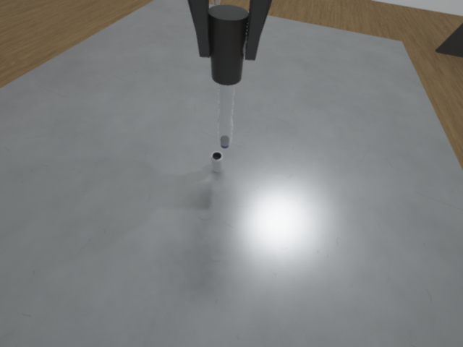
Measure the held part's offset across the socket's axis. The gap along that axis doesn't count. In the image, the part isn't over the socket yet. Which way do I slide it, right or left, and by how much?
Left, 8 mm
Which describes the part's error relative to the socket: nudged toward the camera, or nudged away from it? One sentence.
It's nudged toward the camera.
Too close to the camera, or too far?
Too close.
